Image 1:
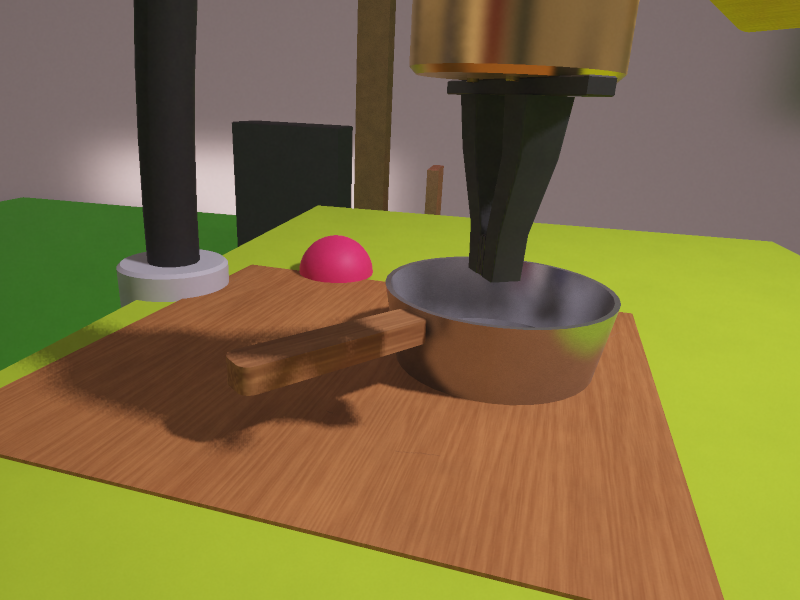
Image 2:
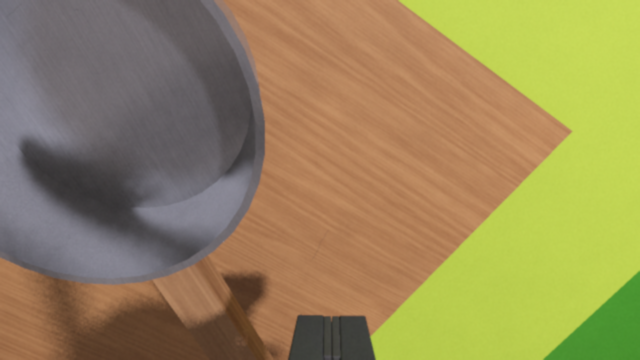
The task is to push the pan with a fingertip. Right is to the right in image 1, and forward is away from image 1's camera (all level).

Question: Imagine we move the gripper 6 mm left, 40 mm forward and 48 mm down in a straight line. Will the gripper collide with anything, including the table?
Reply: Yes
